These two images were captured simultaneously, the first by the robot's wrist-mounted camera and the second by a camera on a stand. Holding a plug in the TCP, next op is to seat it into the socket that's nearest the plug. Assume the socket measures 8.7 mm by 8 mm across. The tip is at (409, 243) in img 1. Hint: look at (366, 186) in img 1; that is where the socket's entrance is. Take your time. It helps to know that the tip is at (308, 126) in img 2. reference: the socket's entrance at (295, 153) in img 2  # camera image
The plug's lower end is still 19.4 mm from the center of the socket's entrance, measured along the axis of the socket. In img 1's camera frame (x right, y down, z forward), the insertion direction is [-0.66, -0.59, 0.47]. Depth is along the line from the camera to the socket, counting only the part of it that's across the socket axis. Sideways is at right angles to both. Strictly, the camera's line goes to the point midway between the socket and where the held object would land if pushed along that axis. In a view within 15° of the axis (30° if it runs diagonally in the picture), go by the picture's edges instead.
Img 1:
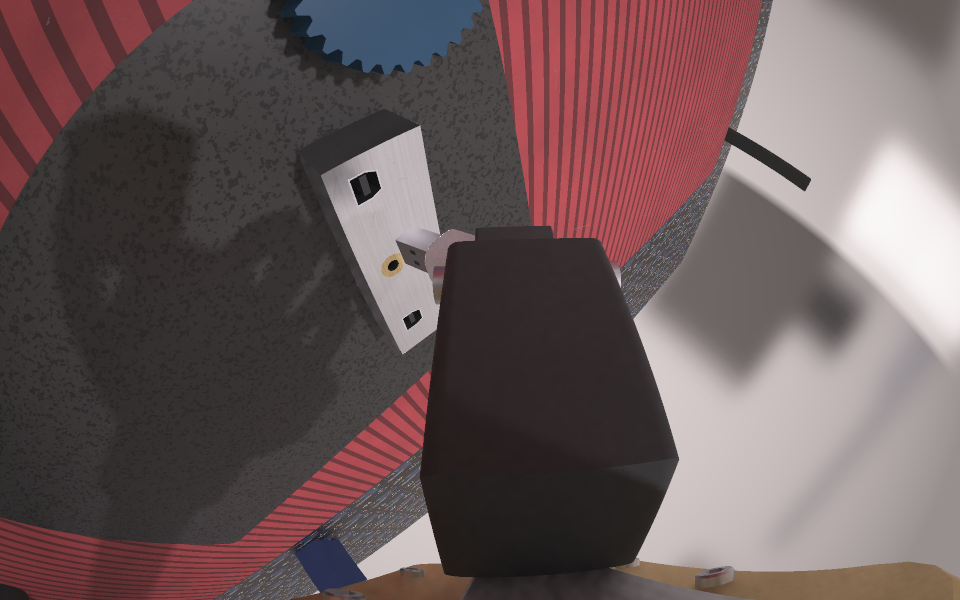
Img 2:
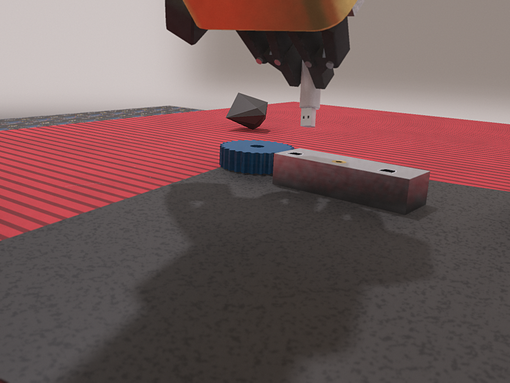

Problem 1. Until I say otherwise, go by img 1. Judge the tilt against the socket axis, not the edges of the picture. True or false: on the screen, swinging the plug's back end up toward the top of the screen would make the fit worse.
True
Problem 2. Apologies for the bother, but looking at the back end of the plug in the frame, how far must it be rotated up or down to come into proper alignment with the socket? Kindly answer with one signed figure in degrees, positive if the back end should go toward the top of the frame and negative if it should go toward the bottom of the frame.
-16°
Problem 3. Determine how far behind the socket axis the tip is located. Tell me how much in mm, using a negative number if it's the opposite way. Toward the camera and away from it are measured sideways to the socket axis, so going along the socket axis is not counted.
8.0
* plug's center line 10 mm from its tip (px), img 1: (437, 253)
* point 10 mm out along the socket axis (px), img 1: (383, 201)
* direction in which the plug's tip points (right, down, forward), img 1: [-0.79, -0.34, 0.50]
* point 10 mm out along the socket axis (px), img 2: (296, 139)
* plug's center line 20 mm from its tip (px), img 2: (310, 96)
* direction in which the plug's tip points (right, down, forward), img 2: [-0.06, 1.00, -0.02]
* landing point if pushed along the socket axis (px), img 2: (306, 155)
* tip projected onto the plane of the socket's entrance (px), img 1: (373, 210)
